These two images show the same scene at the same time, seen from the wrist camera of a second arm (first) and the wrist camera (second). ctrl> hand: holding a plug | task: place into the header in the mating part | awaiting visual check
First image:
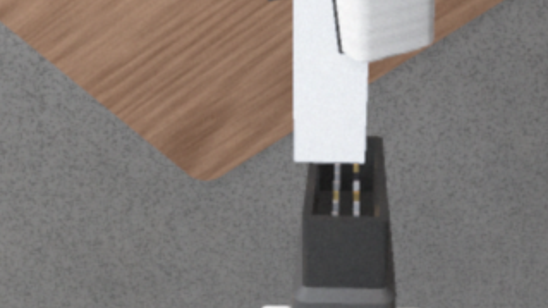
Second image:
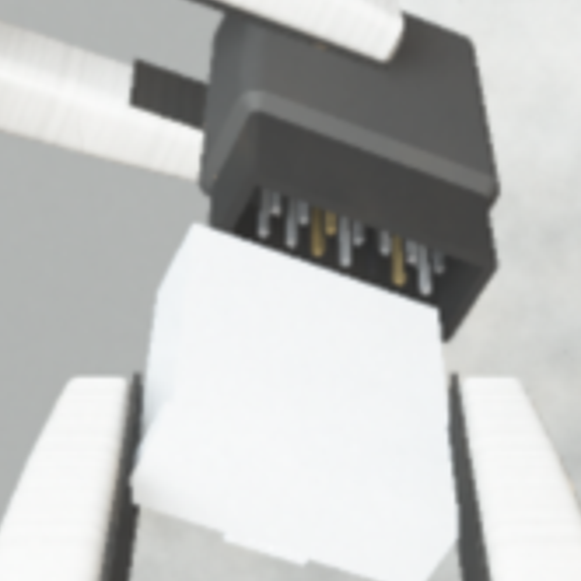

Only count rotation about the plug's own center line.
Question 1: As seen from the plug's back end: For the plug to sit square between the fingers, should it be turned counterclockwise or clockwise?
counterclockwise

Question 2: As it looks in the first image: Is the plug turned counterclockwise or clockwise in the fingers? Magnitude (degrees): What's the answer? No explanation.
24° clockwise
